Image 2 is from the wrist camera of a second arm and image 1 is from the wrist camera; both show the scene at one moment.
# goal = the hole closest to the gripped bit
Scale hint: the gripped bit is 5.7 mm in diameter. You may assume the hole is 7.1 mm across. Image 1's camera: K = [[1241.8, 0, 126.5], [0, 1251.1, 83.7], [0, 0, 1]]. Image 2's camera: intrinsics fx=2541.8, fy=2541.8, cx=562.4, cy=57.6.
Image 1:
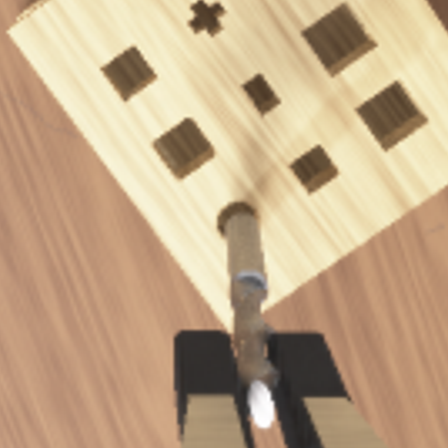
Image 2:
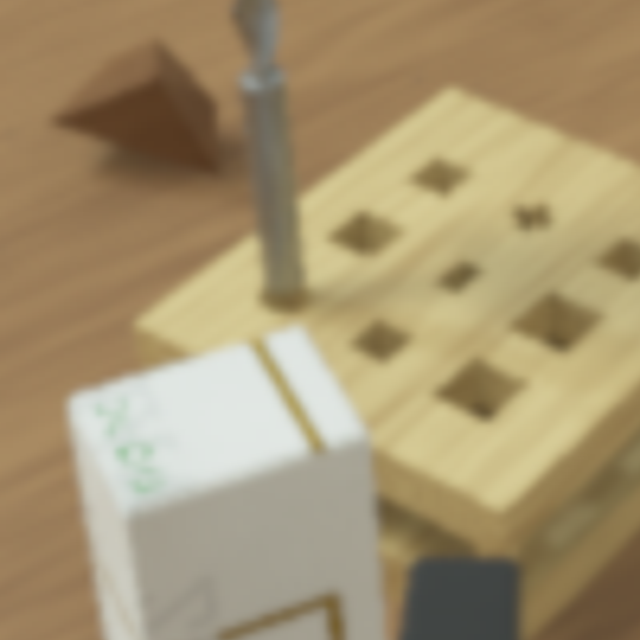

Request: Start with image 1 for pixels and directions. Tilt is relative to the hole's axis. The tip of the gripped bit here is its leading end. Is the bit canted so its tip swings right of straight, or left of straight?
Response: Right
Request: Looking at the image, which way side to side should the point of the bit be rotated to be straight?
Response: Left
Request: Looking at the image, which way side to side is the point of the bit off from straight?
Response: Right
